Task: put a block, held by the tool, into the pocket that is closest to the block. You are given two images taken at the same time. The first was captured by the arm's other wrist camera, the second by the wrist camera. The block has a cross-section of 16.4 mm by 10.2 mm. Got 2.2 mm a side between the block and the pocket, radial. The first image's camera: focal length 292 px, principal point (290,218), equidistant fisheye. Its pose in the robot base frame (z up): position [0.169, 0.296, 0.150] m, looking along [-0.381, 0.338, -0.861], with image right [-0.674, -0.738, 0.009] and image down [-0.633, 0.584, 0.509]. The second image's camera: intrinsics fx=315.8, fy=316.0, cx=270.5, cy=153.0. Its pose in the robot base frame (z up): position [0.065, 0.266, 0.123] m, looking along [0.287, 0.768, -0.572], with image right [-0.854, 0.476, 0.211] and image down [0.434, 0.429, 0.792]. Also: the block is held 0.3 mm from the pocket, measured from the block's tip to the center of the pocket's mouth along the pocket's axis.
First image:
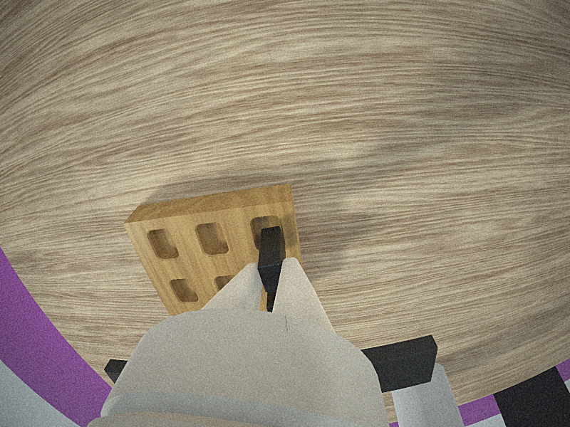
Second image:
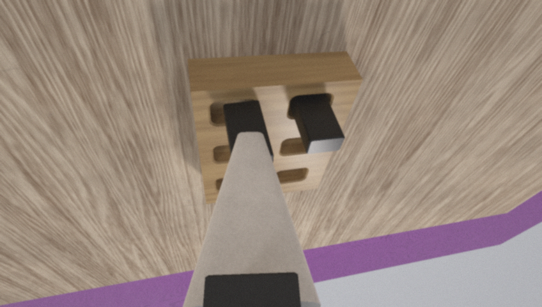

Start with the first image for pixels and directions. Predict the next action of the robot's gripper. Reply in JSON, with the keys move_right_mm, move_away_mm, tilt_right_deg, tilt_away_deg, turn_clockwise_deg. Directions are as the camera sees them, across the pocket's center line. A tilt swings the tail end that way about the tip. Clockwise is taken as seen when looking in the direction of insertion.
{"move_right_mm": -3.2, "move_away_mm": -3.0, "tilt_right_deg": -1, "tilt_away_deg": 1, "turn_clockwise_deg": 3}
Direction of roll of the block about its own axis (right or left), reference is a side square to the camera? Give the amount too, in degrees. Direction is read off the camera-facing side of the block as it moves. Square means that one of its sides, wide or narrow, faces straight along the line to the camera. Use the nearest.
left, 13.9°
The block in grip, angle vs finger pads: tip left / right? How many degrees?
left, 1.9°
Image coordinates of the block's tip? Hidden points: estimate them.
(273,239)
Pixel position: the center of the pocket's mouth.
(267,234)
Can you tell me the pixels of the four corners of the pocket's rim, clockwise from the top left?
(250,218), (278,215), (284,248), (258,251)
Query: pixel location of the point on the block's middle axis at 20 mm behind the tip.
(272,263)
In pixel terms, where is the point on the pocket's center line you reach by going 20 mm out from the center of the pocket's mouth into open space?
(265,257)
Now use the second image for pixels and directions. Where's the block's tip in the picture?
(241,109)
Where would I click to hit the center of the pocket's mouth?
(233,113)
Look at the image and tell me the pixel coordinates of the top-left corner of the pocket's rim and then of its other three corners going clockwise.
(209,103), (256,99), (254,121), (211,126)
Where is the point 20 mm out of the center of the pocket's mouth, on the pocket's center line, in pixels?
(240,147)
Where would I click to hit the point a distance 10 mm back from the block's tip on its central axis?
(244,125)
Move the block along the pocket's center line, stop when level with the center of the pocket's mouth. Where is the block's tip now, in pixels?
(241,108)
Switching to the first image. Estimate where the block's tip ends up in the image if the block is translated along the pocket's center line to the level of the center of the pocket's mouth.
(273,239)
